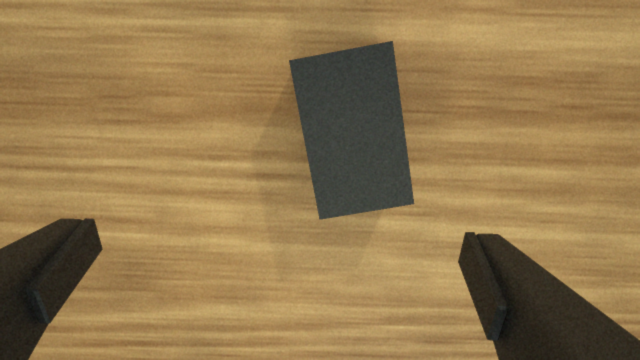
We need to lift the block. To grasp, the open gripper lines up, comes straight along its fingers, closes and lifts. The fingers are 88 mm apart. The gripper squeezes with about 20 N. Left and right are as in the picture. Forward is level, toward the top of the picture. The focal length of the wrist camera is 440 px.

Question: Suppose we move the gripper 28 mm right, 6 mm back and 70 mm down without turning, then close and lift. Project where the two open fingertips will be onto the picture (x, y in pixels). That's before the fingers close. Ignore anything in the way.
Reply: (257, 182) and (478, 189)

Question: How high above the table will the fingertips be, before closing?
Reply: 44 mm

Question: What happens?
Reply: It slips out of the fingers as they lift.
